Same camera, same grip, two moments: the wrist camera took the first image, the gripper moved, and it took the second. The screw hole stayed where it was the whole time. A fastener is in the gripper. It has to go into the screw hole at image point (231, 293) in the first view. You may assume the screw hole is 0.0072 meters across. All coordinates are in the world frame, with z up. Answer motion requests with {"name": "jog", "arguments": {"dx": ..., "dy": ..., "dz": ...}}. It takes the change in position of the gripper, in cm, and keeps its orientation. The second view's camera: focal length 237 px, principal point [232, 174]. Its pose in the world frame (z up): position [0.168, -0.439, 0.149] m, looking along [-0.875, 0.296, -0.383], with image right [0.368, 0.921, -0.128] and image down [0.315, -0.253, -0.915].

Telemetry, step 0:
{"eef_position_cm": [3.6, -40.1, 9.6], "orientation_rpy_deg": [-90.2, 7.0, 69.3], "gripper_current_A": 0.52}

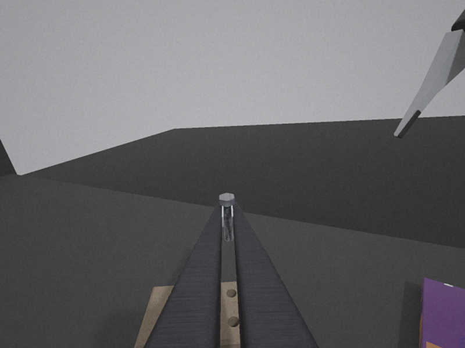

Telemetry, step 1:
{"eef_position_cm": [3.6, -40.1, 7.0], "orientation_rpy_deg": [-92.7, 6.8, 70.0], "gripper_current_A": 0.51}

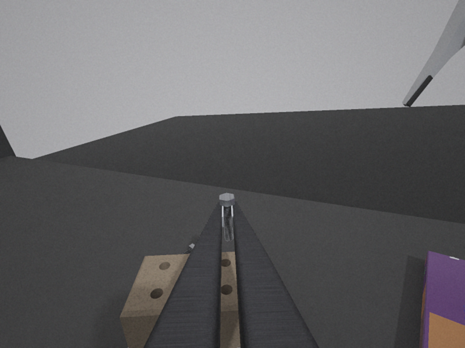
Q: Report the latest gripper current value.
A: 0.51 A
